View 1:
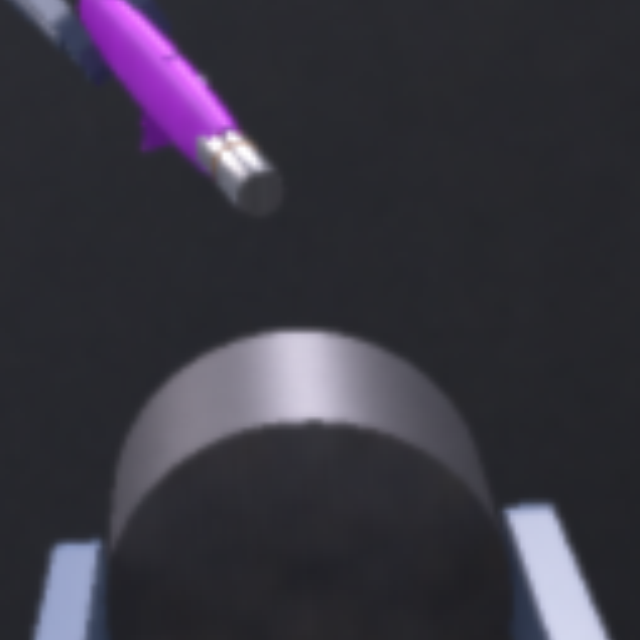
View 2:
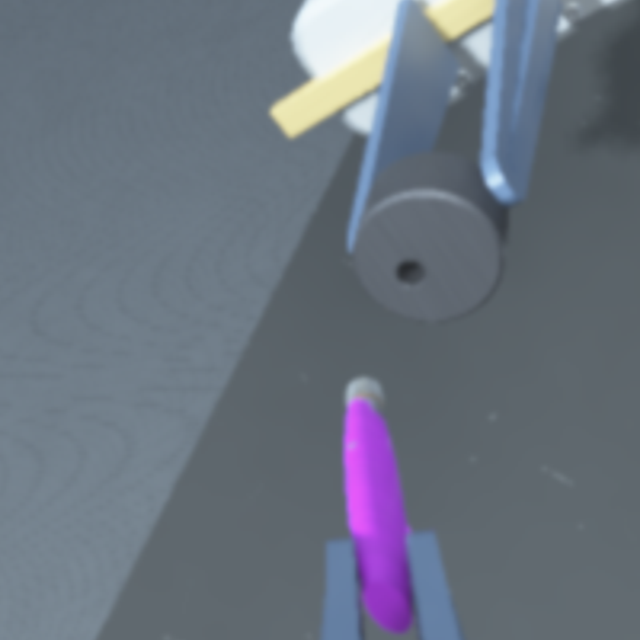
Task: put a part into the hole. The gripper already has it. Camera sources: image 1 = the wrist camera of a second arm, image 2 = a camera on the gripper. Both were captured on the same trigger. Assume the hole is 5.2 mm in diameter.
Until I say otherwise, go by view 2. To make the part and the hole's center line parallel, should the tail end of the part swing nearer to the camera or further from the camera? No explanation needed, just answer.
Further
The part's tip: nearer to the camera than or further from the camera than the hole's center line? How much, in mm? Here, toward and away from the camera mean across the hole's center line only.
9 mm nearer
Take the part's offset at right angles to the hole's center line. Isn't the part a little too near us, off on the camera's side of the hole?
Yes
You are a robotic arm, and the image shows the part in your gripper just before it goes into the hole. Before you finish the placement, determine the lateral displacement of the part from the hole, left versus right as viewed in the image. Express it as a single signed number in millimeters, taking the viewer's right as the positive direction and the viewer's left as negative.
-3 mm
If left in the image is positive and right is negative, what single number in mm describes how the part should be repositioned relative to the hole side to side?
-3 mm
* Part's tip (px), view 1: [260, 193]
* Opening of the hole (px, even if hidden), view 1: [352, 505]
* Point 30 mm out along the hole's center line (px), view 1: [328, 352]
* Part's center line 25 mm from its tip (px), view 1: [182, 105]
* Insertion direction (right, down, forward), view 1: [-0.04, 0.30, -0.95]
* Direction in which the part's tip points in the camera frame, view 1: [0.27, 0.37, -0.89]
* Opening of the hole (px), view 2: [410, 273]
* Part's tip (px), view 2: [364, 393]
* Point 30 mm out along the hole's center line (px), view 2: [389, 369]
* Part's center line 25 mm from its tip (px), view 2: [372, 464]
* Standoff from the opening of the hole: 50 mm
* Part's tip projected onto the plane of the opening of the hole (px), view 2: [405, 225]
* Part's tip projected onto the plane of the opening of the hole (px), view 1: [279, 403]
